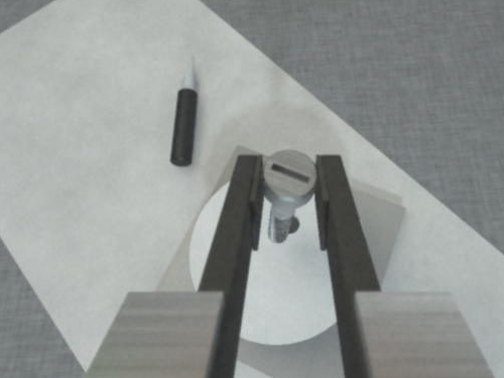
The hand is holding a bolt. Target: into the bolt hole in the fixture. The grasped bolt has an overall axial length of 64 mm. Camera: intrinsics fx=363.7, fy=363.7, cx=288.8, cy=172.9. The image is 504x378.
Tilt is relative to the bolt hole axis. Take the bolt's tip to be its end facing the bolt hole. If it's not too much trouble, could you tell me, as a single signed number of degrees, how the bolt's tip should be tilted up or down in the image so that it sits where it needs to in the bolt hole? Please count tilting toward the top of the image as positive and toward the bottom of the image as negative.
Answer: +4.7°

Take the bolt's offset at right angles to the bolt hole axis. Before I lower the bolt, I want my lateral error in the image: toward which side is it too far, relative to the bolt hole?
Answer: The left.

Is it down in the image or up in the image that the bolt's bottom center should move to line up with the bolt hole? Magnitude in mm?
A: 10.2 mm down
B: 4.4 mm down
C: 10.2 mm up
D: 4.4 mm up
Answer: C

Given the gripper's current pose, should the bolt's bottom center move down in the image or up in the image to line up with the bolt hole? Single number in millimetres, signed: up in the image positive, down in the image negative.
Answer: 10.2

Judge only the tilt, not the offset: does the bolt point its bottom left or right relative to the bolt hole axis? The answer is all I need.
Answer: Left

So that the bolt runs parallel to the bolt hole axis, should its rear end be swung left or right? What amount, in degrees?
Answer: Left, 7.6°

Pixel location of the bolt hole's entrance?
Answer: [289, 223]

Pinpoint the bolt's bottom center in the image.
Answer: [277, 234]

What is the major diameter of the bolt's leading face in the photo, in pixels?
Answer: 20 px

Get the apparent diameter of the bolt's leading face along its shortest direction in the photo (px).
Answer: 19 px

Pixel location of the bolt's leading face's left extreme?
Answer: [267, 233]

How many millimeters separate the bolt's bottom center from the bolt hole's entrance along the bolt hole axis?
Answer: Unclear when looking along the axis: roughly 3 to 24 mm. A look from the side would help.

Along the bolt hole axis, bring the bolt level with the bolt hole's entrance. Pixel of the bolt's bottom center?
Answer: [280, 242]

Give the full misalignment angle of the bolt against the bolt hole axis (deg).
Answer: 9.0°
